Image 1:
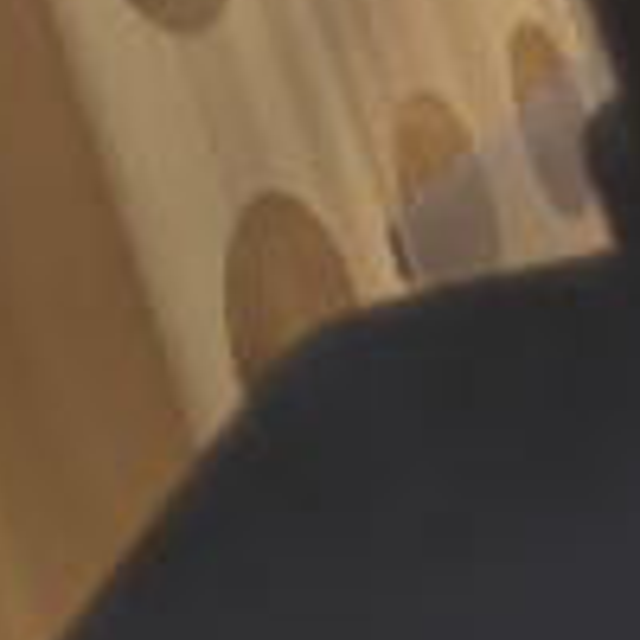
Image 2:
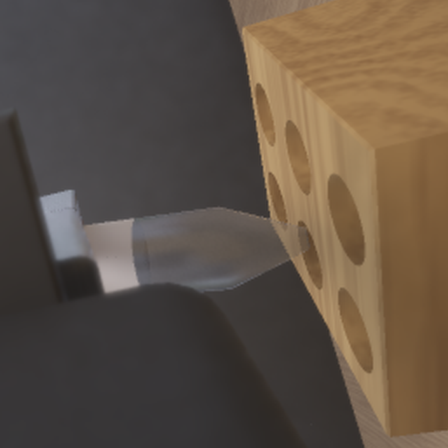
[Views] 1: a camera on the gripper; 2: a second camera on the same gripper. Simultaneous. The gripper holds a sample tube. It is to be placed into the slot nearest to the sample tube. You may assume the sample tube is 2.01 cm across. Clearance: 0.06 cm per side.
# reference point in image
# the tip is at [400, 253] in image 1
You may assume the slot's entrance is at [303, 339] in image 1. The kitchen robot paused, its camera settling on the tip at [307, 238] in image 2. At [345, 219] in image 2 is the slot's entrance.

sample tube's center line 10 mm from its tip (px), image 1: [539, 206]
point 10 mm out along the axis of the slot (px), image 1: [439, 298]
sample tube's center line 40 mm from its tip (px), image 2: [136, 257]
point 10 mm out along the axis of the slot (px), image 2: [297, 229]
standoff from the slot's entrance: 8.0 mm
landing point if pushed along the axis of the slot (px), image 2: [344, 230]
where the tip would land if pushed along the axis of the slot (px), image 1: [291, 286]

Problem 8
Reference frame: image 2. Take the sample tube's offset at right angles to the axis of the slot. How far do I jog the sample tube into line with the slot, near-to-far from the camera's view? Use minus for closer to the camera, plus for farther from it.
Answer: -2.8 mm

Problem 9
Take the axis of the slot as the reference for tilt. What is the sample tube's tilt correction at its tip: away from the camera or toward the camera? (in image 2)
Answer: The tip needs 8.0° away from the camera.

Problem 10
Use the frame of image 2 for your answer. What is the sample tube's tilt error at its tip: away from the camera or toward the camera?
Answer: The tip is off by 8.0° toward the camera.
